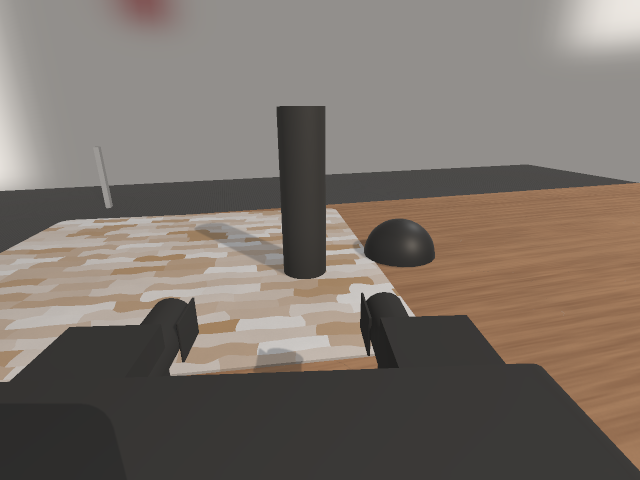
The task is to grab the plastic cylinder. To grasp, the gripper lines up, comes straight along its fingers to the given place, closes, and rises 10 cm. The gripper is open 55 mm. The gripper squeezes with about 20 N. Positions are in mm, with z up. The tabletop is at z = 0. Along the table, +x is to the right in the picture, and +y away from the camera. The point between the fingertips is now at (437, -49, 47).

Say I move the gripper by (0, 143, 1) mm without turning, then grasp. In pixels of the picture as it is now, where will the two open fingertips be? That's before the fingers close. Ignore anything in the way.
(262, 207) and (339, 205)

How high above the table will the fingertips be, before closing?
48 mm

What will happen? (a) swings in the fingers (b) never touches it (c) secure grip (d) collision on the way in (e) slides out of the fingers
c
